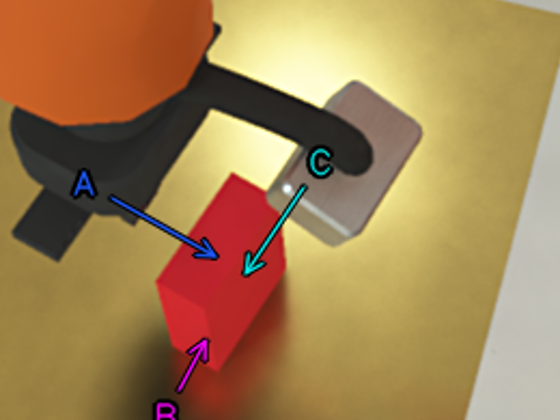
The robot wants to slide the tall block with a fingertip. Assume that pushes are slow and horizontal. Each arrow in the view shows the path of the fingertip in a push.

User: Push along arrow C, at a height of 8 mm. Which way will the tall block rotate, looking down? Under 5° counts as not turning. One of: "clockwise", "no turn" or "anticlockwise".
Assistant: no turn
